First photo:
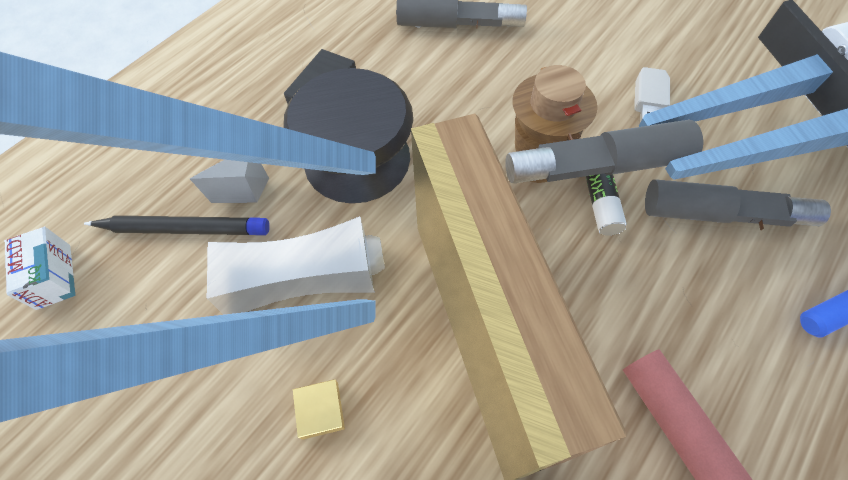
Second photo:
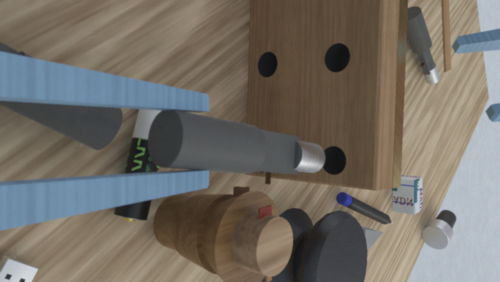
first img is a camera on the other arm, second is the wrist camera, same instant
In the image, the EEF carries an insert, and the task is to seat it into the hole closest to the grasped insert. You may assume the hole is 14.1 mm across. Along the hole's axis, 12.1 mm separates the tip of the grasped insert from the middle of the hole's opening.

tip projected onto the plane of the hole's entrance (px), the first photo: (484, 175)
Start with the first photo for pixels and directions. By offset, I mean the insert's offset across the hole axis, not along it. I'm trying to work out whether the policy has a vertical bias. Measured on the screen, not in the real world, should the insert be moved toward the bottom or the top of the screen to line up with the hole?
Top
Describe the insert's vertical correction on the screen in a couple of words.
Move it up
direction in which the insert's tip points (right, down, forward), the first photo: [-0.98, 0.16, -0.10]
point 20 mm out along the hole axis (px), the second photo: (310, 161)
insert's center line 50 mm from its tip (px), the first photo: (616, 152)
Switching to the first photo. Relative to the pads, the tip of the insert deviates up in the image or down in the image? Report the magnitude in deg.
up, 6 degrees
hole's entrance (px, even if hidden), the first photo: (483, 168)
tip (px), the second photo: (313, 158)
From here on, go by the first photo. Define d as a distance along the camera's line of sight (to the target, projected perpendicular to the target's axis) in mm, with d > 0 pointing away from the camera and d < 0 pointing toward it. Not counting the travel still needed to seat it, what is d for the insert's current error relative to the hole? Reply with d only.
2
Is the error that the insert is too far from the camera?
Yes
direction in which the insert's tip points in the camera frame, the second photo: [0.68, 0.11, 0.73]
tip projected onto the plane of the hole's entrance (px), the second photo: (327, 157)
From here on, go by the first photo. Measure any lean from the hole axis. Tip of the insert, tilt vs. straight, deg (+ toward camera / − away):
-2°
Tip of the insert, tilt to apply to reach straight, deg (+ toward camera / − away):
2°
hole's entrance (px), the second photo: (333, 160)
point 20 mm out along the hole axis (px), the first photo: (526, 157)
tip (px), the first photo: (509, 168)
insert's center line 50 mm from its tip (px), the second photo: (239, 148)
